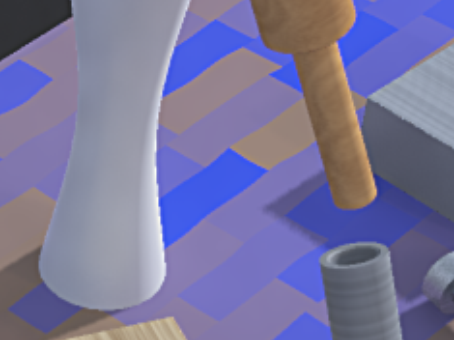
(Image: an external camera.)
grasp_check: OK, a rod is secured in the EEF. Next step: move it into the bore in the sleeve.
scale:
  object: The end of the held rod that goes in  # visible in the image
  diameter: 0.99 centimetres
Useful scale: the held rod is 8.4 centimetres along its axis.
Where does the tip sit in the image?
(355, 196)
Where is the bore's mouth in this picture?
(353, 255)
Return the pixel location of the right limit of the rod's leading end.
(376, 191)
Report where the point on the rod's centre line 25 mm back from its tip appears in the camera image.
(330, 107)
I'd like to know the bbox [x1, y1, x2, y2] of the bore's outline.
[329, 246, 378, 264]
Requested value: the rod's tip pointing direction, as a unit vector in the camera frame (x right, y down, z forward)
[0.33, 0.74, 0.59]
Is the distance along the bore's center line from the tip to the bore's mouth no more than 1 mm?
no
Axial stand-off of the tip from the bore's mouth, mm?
14.2 mm
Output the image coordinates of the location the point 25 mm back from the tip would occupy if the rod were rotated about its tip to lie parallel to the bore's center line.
(338, 91)
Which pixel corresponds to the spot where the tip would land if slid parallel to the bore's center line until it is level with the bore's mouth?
(364, 254)
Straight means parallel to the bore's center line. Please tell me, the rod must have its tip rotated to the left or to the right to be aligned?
To the left.
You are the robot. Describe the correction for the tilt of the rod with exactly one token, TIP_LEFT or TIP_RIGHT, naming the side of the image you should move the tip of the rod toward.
TIP_LEFT
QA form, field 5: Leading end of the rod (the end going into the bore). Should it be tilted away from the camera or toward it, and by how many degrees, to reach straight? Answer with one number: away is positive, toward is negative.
-17.1°
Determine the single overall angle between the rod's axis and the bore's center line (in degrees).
17.8 deg
